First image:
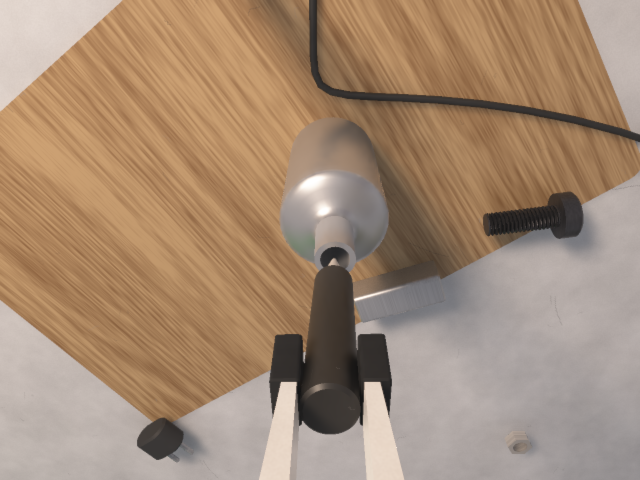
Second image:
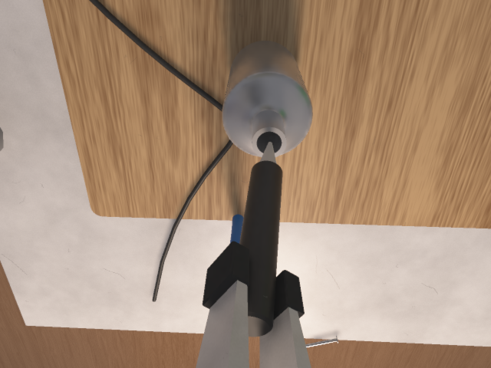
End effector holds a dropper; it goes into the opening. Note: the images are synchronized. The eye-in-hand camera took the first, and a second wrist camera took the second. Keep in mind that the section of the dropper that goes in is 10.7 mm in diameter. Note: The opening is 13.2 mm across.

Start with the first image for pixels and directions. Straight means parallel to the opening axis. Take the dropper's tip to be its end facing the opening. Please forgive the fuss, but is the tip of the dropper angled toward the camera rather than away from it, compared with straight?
No
